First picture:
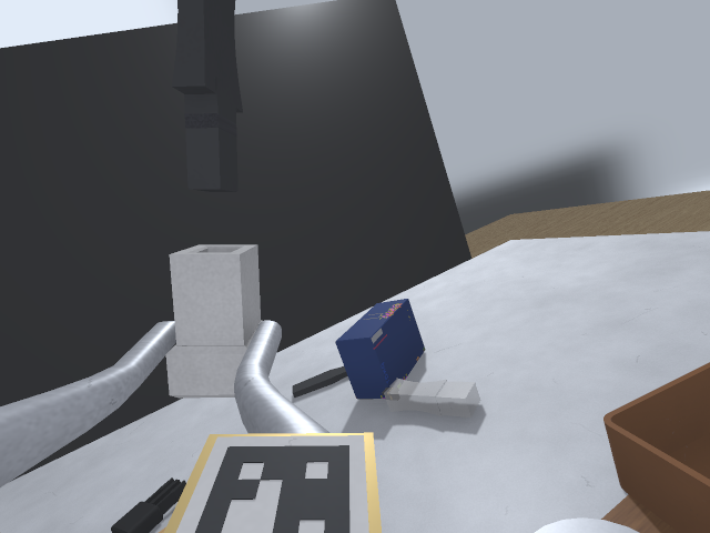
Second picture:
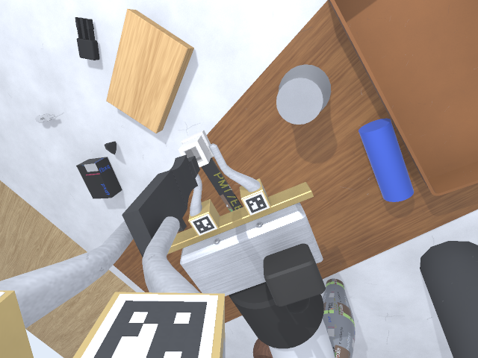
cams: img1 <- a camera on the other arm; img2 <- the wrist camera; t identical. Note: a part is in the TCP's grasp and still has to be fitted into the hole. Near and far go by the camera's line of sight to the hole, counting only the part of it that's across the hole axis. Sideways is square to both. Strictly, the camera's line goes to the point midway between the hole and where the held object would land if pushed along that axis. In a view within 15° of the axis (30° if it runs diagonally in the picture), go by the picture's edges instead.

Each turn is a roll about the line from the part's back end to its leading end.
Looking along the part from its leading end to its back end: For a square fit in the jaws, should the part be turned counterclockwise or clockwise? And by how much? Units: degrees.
Counterclockwise, 18.1°
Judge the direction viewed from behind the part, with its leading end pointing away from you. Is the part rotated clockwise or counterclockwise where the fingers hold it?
Counterclockwise
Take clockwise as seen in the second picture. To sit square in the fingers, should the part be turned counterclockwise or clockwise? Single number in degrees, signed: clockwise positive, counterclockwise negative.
18.1
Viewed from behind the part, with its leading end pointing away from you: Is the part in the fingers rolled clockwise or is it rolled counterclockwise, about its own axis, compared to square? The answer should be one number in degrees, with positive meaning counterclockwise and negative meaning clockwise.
18.1
